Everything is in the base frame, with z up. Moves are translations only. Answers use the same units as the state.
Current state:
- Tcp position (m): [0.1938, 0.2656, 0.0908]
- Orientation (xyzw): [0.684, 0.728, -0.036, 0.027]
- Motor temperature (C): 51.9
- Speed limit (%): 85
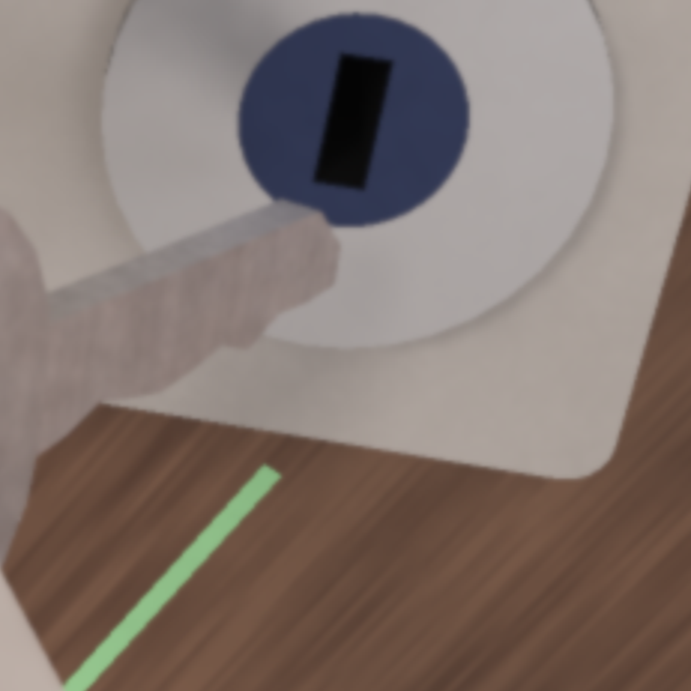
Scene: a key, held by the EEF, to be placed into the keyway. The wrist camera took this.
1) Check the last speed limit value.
85%
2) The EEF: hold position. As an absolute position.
[0.1938, 0.2656, 0.0908]
